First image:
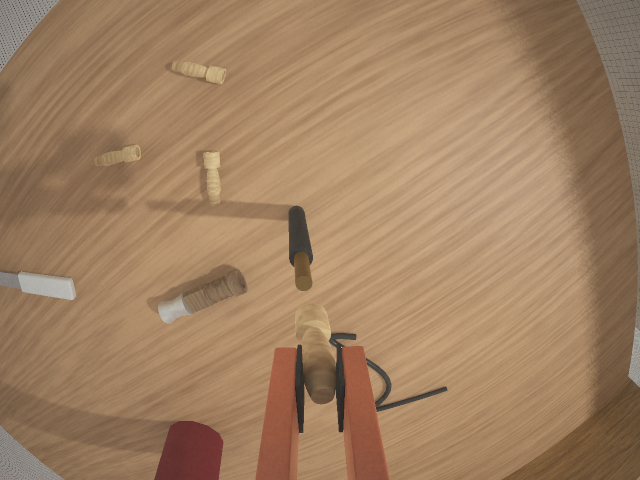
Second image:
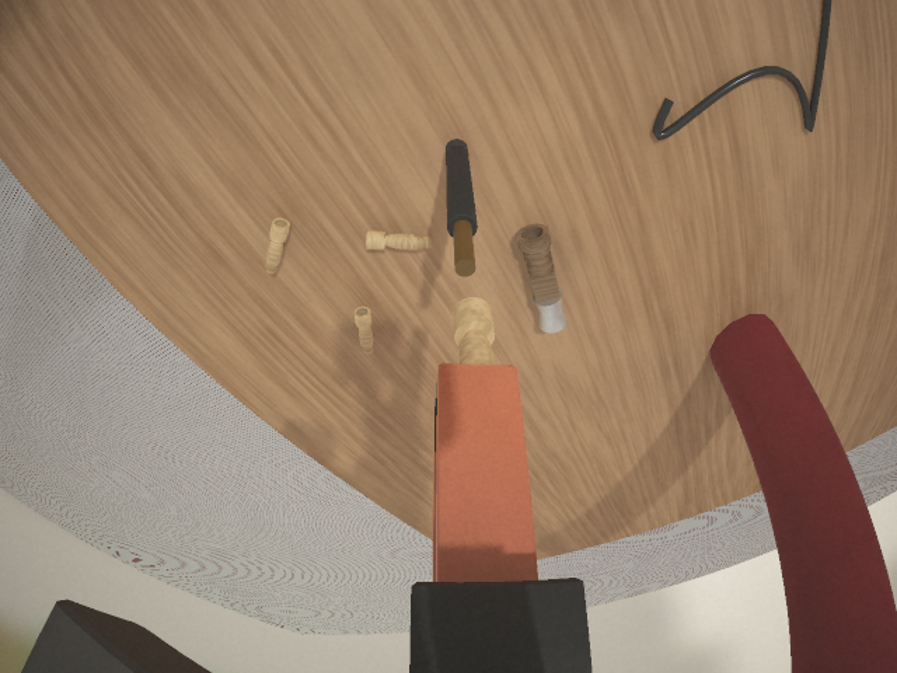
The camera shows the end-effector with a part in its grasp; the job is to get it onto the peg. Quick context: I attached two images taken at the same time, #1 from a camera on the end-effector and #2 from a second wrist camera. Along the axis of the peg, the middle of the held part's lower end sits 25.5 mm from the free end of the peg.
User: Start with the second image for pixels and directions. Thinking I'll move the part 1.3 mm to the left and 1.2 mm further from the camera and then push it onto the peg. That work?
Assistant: Yes. It's already straight, so go ahead.
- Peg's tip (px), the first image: (303, 283)
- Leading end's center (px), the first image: (311, 316)
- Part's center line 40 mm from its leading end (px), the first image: (322, 394)
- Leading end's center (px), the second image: (472, 311)
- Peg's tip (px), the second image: (465, 268)
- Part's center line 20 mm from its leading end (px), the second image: (476, 357)
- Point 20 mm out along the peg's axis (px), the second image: (467, 303)
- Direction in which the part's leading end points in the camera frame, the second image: [-0.03, -0.69, 0.73]
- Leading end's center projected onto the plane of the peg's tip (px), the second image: (468, 265)
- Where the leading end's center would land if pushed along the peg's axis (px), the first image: (307, 285)
